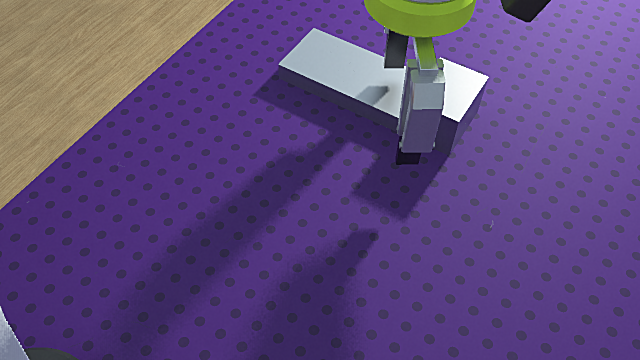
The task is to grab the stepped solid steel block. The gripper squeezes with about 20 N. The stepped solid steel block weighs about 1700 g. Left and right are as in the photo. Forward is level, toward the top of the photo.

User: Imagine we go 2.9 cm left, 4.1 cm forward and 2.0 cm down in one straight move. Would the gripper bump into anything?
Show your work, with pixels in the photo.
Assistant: Path of the gripper's tip: (399, 110) to (359, 91)
Height above the table: 2.8 cm to 0.8 cm
After 3.1 cm, a finger hits the stepped solid steel block at (362, 55).
Answer: Yes.
